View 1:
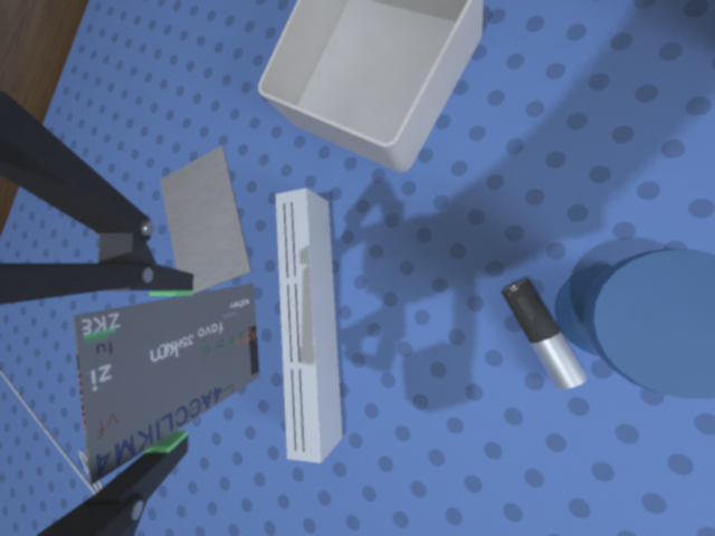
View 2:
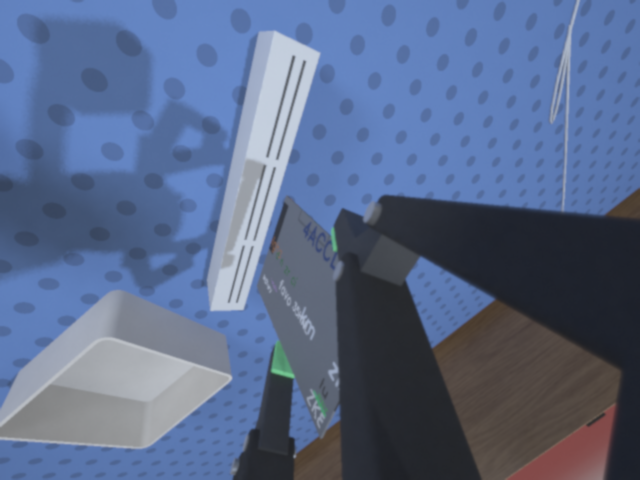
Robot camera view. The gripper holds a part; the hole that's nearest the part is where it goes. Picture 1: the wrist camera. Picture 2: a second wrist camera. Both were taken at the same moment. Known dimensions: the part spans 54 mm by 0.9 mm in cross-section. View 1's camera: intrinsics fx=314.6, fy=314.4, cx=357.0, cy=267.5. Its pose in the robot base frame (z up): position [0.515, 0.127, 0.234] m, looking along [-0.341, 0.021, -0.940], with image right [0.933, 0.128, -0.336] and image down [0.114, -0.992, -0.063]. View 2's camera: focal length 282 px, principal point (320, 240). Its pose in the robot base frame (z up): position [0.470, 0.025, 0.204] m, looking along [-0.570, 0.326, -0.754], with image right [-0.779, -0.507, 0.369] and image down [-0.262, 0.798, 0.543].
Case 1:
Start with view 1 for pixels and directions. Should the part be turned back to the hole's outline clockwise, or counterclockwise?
counterclockwise
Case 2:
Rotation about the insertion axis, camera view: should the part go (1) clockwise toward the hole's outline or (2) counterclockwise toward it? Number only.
2
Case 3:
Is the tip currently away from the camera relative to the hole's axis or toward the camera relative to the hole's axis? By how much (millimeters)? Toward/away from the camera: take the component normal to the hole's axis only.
away, 0.1 mm
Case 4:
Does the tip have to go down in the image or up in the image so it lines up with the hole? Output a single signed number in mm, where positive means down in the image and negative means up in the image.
0.0
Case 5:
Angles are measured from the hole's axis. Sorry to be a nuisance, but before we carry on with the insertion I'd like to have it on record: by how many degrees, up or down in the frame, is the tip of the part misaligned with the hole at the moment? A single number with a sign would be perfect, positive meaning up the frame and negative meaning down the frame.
+8°
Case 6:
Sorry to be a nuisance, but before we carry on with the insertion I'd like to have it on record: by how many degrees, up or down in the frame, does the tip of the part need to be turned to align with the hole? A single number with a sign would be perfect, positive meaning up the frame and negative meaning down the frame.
-8°
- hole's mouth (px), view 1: (297, 322)
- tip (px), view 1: (256, 330)
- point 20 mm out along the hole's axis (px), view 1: (281, 325)
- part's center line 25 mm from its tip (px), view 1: (224, 343)
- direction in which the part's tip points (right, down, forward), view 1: [0.33, -0.07, 0.94]
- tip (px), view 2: (271, 242)
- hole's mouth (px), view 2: (254, 204)
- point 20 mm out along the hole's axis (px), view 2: (261, 219)
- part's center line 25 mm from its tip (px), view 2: (286, 266)
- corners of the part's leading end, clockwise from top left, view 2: (285, 197), (286, 197), (258, 283), (257, 283)
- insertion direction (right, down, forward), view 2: [-0.37, -0.54, 0.75]
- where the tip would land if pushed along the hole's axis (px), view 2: (254, 204)
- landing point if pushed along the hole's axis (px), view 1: (297, 322)
